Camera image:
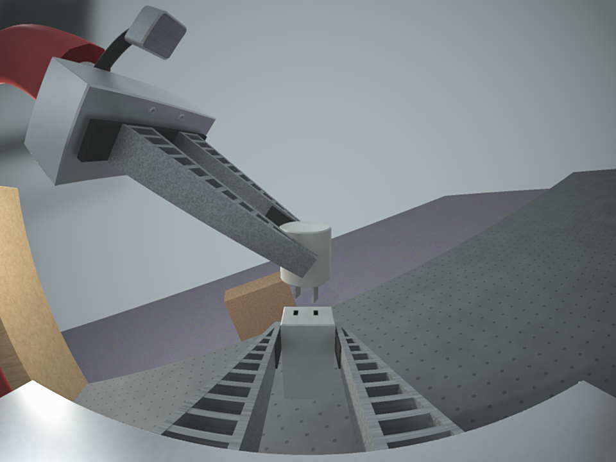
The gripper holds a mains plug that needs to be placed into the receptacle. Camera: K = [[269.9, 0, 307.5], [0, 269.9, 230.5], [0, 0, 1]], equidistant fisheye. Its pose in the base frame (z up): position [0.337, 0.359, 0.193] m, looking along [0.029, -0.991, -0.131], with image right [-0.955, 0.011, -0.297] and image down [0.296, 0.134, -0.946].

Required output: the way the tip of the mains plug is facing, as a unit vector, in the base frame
[0.29, -0.11, -0.95]
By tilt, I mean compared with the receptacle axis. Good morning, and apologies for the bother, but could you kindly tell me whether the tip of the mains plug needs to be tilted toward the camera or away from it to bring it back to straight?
Toward
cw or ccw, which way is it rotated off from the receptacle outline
cw
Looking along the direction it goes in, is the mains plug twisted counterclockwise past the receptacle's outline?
No.
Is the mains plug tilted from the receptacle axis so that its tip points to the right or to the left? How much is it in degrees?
0°
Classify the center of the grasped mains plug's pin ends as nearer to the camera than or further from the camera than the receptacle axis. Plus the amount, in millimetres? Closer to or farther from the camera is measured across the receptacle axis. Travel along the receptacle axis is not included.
Further, 3.1 mm
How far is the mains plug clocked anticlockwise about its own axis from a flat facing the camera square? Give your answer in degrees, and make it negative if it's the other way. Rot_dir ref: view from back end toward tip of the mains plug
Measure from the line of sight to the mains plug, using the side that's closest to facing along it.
-28
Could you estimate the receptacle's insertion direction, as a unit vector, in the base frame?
[0.30, 0.00, -0.95]
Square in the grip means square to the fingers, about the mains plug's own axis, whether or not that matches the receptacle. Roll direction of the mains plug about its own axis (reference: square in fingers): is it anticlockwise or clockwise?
Clockwise
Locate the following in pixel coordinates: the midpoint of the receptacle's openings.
(305, 312)
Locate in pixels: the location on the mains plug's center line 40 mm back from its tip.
(305, 238)
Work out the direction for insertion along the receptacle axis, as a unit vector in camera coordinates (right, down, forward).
[0.00, 0.99, 0.13]
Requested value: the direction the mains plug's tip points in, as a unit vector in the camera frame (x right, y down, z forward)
[0.01, 0.97, 0.24]
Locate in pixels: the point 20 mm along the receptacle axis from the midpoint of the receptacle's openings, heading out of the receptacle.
(305, 283)
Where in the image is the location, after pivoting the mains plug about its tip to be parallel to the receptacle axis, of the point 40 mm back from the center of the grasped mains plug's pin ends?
(305, 237)
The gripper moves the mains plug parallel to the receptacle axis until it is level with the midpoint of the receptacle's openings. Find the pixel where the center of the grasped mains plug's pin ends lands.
(306, 310)
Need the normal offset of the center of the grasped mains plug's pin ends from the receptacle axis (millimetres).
3.1 mm
